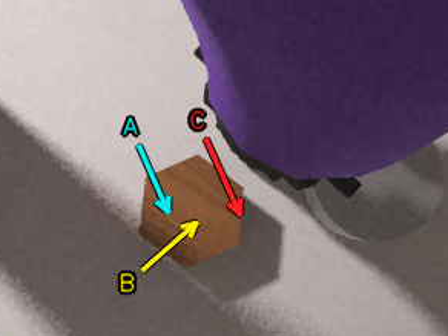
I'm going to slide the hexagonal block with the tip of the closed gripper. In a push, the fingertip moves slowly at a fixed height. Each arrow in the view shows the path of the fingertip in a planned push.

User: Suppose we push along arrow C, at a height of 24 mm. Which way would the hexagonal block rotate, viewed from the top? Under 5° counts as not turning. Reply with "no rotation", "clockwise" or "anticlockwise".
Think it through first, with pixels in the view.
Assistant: The push goes from (206, 139) to (239, 213).
In the view, it goes mostly down.
The center of mass is at (191, 211).
The push's line passes right of the center of mass.
Pushing down, right of the center of mass, turns it clockwise.
Answer: clockwise
